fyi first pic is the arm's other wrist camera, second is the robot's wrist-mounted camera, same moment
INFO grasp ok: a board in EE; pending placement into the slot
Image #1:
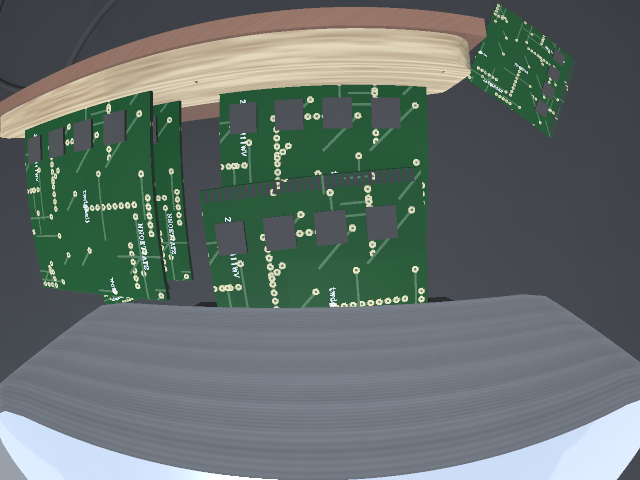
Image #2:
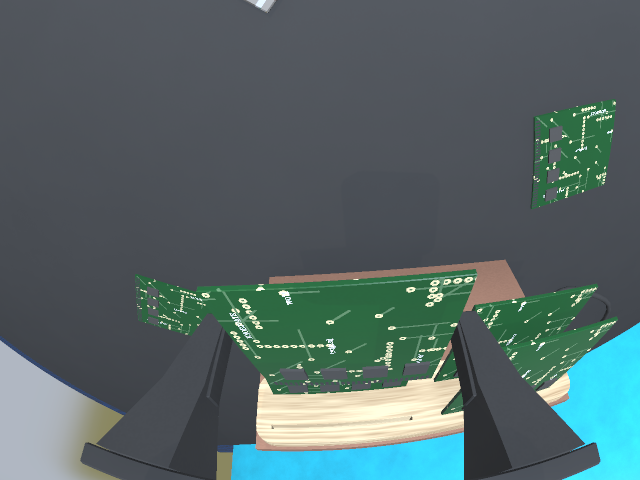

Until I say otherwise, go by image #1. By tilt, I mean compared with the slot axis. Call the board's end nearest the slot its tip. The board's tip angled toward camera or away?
away
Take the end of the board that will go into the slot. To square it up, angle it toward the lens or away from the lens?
Toward the lens
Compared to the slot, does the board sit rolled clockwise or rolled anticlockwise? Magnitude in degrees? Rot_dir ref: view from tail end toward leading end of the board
4° clockwise
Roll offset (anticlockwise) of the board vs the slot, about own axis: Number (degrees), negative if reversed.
-4
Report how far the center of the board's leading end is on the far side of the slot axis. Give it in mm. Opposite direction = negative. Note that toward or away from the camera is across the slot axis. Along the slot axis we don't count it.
10.2
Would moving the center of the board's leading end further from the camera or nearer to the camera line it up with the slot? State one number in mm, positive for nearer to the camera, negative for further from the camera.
10.2
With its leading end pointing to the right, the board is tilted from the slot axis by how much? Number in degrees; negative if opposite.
-5
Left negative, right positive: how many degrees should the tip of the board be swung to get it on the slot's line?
5°
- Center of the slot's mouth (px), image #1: [316, 69]
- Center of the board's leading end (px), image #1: [308, 176]
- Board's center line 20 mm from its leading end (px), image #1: [316, 248]
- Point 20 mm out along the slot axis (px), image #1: [318, 148]
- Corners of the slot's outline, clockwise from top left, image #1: [195, 81], [442, 70], [440, 73], [199, 83]
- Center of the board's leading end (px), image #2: [350, 382]
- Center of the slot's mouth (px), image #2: [342, 425]
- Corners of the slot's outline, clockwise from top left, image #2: [272, 424], [410, 415], [411, 420], [272, 429]
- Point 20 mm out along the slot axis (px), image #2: [342, 412]
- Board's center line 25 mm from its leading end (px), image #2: [345, 358]
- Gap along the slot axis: 26.9 mm
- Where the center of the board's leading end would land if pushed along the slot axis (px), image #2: [348, 404]
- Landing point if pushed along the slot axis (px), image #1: [306, 80]
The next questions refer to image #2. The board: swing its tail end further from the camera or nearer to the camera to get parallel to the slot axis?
Further
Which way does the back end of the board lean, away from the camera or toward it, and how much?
Toward the camera, 5 degrees.
